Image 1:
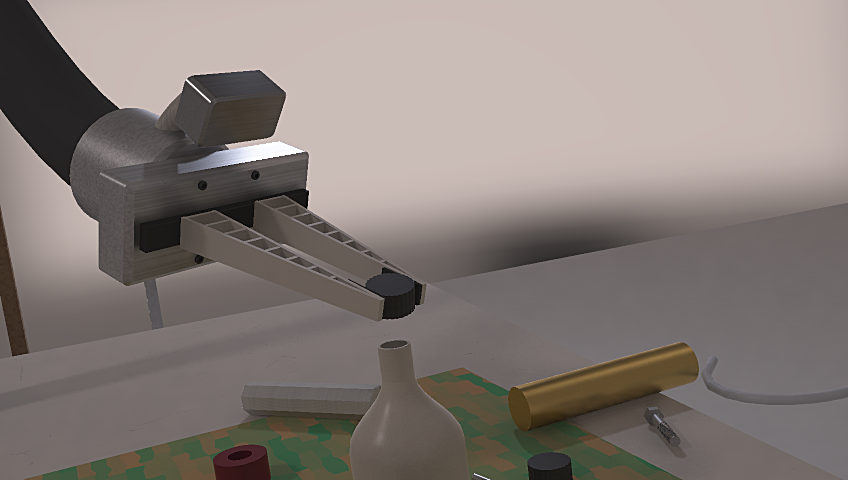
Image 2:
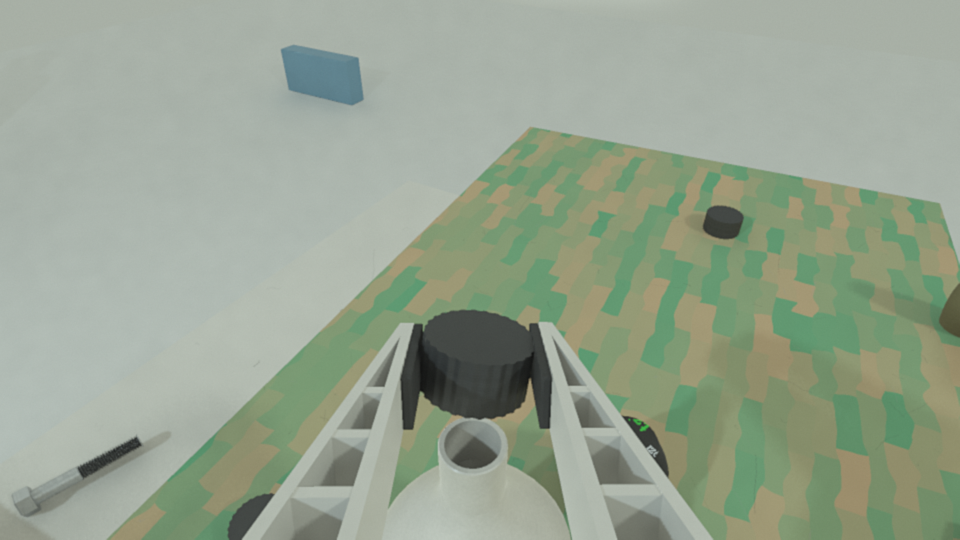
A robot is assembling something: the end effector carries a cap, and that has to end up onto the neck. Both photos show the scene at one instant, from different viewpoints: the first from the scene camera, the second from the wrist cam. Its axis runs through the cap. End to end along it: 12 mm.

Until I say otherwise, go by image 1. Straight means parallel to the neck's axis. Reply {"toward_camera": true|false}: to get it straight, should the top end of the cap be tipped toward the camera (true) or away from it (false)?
{"toward_camera": false}
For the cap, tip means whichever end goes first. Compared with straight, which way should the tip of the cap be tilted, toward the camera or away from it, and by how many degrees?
Toward the camera, 16°
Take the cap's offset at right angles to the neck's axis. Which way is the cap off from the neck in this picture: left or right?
right
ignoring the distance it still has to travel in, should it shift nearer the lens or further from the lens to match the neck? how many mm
further from the lens, 0.8 mm
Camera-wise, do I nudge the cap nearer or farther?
farther
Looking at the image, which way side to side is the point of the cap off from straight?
Left
